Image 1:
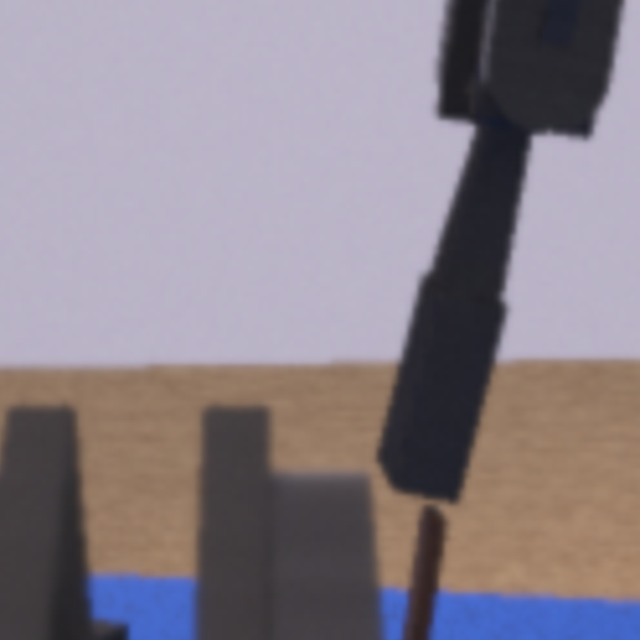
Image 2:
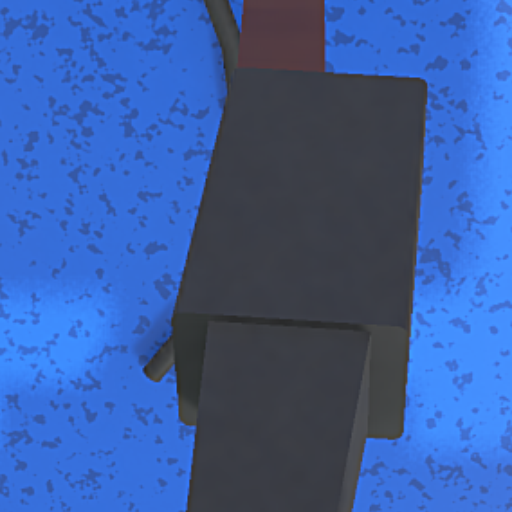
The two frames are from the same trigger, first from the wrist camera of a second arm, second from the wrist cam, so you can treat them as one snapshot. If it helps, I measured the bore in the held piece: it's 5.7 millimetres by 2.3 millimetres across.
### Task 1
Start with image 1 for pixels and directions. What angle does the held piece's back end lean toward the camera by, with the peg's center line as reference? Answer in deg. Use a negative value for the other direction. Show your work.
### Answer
If it were straight, the held piece would be seen about 80° from end-on
It's seen about 76° from end-on
Its back end leans 80 - 76 = 4° toward the camera, so its leading end points away from the camera
So: 4

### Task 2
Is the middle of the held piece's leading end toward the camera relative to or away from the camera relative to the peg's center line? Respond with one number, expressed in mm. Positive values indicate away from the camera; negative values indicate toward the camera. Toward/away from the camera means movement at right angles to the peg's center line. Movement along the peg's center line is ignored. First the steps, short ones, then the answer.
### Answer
Image 1: leading end at [415, 482], peg at [435, 509]
Image 2: leading end at [329, 124], peg at [278, 134]
Let g be the gap along the axis, d the offset away from image 1's camera, and s the offset to the right in image 1
s ≈ -2.3 mm
In image 1 it looks 2.2 mm out along the axis: 0.98 g + 0.19 d = 2.2
In image 2 it looks 2.8 mm across the axis (right is positive): 0.98 d - 0.18 s = 2.8
Solving: g = 1.8 mm, d = 2.4 mm
So: 2.4

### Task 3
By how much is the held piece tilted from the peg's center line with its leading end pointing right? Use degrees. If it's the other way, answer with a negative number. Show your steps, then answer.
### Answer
Leading end at [415, 482]
30 mm back along its center line: [487, 197]
If it were straight, that would be at [459, 190]
The difference has a component of 28.9 px right
At about 9.83 px/mm, that's 28.9 / 9.83 = 2.9 mm
Its back end leans asin(2.9 / 30) = 6° that way, so its leading end points left
So: -6

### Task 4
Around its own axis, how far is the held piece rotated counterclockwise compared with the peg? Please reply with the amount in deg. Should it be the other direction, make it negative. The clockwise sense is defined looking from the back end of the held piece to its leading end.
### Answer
1

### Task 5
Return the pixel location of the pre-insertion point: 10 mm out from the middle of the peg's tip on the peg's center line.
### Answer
[449, 409]

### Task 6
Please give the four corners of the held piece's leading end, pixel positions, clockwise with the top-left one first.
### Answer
[373, 460], [440, 474], [459, 506], [389, 491]

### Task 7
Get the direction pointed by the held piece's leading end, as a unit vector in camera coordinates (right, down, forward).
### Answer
[-0.24, 0.97, 0.05]

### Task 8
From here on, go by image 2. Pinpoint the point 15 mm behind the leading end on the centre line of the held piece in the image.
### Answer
[302, 301]

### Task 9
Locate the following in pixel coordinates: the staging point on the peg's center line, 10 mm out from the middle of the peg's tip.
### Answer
[274, 232]

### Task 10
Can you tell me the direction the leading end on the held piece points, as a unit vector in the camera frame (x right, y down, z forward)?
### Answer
[0.07, -0.66, 0.75]

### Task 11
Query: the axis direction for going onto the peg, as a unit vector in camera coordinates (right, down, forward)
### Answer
[-0.03, -0.60, 0.80]

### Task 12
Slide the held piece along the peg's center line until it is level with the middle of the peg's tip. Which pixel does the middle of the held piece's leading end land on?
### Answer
[329, 108]

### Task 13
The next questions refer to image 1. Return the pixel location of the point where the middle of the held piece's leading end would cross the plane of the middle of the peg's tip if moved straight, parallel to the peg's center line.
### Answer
[413, 500]

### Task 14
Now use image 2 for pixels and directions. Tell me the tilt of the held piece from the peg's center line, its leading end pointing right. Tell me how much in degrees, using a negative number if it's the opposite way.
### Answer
5

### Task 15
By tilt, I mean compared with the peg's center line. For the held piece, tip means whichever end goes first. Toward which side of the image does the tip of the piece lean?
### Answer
Right

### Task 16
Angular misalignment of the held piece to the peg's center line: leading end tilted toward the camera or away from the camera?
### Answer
Toward

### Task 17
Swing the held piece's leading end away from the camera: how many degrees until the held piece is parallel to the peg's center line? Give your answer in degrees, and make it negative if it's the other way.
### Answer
5
